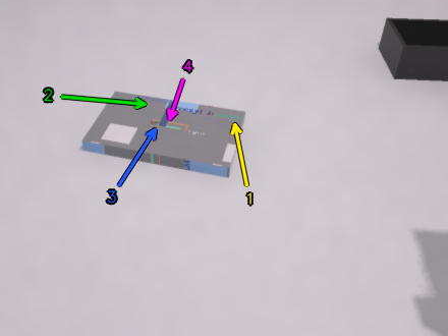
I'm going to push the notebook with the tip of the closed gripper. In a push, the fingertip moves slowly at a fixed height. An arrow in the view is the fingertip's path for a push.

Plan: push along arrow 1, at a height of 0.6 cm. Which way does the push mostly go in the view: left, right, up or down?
up

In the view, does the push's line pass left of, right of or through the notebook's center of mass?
Right of it

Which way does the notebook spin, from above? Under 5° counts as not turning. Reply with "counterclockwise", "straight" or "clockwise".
counterclockwise
